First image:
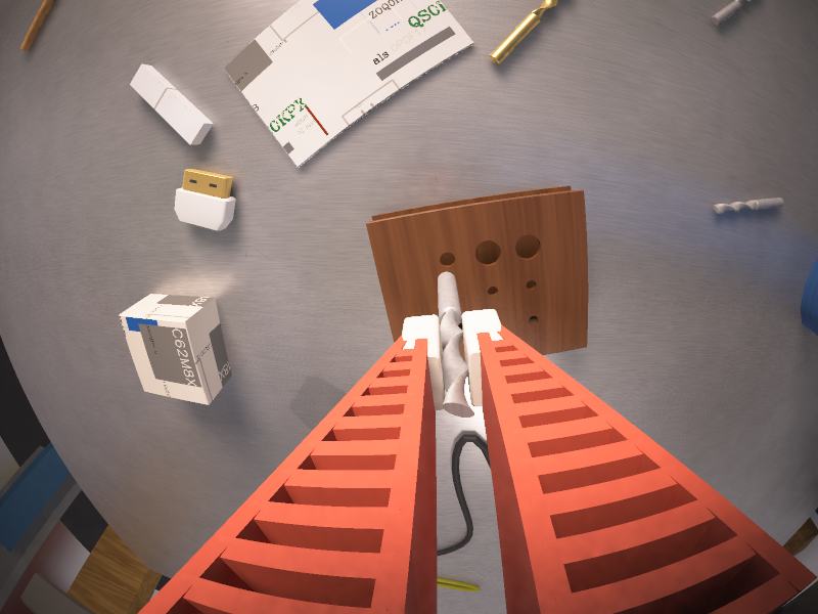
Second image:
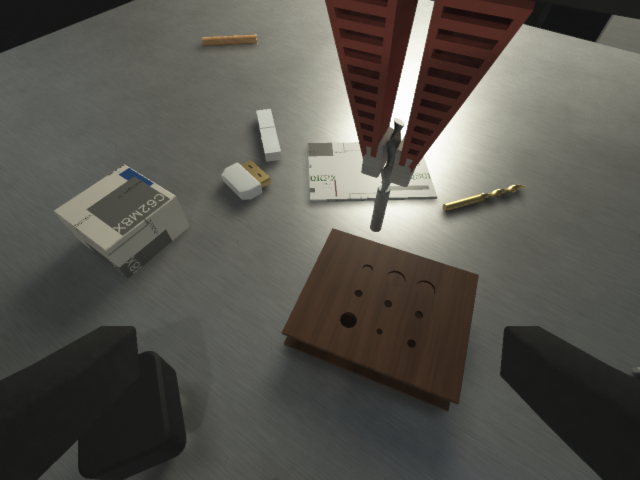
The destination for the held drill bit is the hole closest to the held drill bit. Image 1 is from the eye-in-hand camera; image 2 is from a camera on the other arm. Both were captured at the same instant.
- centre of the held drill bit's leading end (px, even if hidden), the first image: (446, 279)
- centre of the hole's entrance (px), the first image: (447, 259)
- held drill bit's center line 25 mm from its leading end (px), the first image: (449, 308)
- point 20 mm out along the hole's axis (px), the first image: (449, 273)
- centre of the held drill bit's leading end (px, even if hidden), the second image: (375, 228)
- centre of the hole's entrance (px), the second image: (367, 269)
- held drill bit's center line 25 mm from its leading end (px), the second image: (382, 198)
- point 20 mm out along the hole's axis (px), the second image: (371, 251)
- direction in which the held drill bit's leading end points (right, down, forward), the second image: [-0.01, 0.59, 0.81]
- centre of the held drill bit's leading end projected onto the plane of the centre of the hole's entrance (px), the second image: (367, 263)
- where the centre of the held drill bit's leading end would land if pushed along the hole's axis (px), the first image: (443, 252)

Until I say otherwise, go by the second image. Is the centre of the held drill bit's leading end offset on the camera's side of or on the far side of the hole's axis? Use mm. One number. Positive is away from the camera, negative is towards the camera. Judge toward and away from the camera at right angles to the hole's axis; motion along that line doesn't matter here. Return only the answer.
+4

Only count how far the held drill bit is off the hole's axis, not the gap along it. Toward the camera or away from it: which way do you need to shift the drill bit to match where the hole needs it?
Toward

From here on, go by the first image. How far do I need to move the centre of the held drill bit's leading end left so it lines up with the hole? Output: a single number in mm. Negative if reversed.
-1
